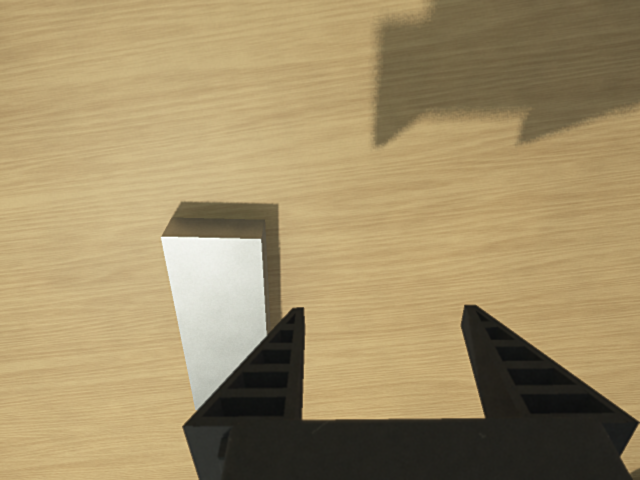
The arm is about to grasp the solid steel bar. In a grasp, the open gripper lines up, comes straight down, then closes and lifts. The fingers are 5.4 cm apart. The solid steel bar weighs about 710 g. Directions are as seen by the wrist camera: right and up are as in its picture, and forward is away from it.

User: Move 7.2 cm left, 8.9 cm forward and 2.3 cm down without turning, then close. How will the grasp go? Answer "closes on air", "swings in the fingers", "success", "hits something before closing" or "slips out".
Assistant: success

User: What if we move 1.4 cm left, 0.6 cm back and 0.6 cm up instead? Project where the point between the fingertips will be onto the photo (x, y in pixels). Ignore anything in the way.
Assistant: (344, 302)

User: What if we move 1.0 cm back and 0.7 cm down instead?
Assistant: (387, 341)

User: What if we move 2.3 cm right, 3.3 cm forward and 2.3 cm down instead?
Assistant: (428, 357)

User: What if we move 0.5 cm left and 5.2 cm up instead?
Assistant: (368, 164)
